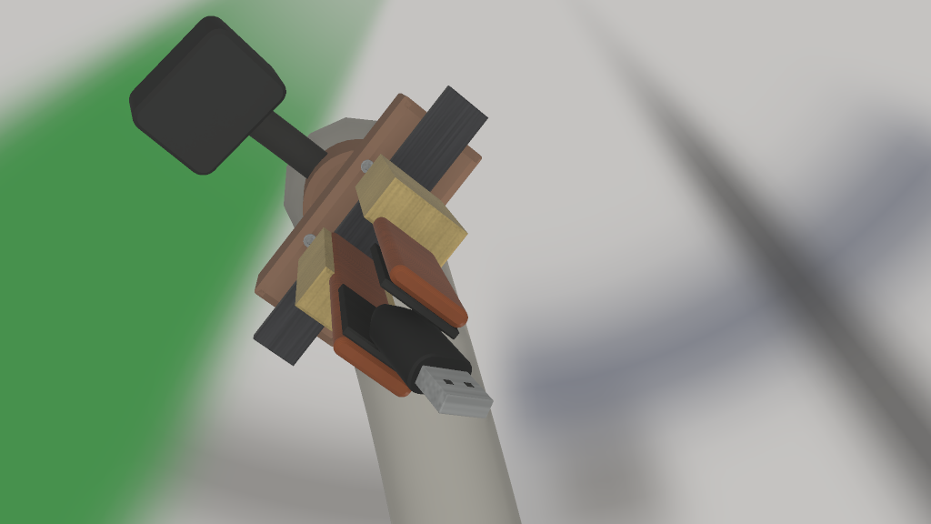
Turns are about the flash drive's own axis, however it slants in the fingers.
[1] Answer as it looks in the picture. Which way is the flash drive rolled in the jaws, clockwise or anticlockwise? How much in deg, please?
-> anticlockwise, 18 degrees
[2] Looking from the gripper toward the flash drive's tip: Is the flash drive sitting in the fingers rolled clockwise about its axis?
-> yes
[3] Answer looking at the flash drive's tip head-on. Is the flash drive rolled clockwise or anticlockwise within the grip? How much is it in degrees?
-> anticlockwise, 18 degrees
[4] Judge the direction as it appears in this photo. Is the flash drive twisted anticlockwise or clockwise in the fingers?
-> anticlockwise
